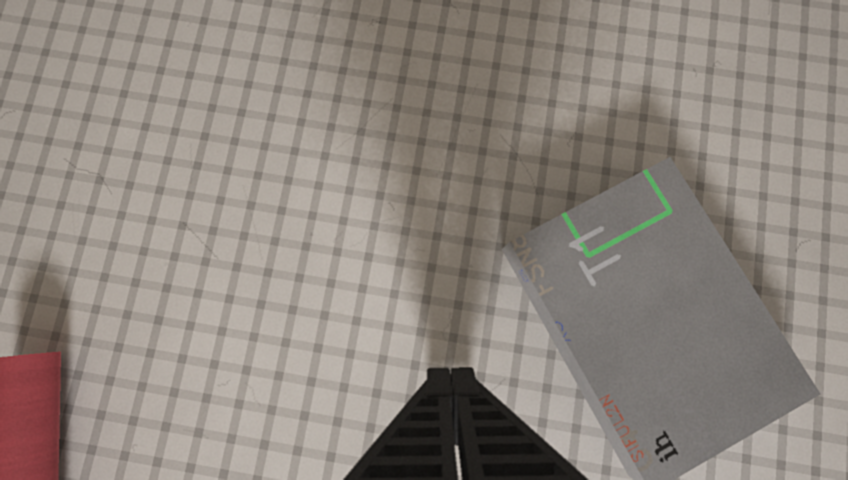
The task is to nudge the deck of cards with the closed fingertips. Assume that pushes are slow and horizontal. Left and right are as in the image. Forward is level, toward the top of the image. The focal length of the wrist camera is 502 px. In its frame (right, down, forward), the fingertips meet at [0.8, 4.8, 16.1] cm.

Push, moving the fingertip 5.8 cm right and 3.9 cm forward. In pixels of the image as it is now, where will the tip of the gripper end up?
[625, 270]

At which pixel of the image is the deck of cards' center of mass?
[649, 316]

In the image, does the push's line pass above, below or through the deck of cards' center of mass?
Above it

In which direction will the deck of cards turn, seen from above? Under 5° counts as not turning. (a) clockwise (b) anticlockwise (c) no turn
a

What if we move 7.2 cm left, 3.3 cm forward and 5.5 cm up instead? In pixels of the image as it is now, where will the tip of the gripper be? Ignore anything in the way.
[137, 270]

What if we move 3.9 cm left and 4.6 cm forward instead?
[333, 248]
